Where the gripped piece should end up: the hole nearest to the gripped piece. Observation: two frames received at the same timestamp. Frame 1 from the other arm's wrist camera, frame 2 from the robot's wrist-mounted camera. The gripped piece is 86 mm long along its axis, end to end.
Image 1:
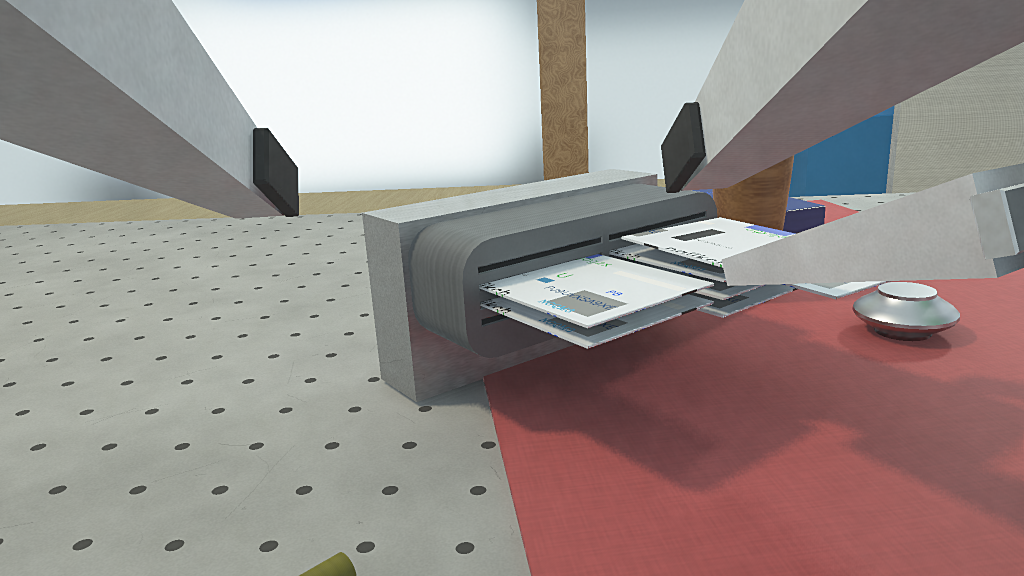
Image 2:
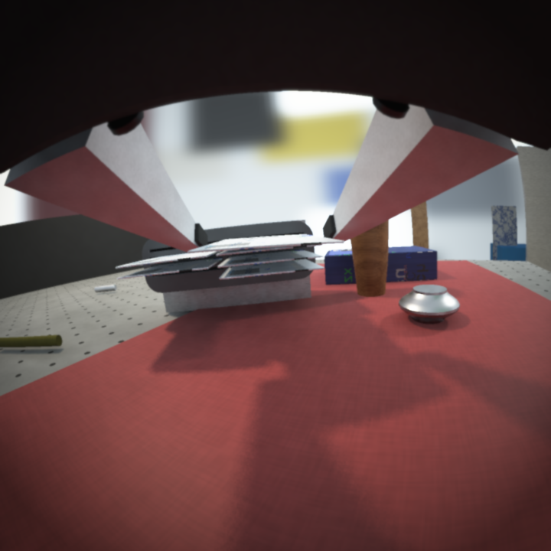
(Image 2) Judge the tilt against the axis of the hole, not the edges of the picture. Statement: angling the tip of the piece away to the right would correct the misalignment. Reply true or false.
false
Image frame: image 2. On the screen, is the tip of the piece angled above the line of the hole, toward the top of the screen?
Yes
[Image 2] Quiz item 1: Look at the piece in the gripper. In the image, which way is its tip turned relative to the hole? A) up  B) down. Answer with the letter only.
A
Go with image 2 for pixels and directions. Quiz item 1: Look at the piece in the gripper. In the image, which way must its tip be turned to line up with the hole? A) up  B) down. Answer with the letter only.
B
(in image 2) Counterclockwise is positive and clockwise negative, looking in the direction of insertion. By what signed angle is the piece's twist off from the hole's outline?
-1.7°
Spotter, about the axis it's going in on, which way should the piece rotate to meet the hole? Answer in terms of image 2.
Counterclockwise
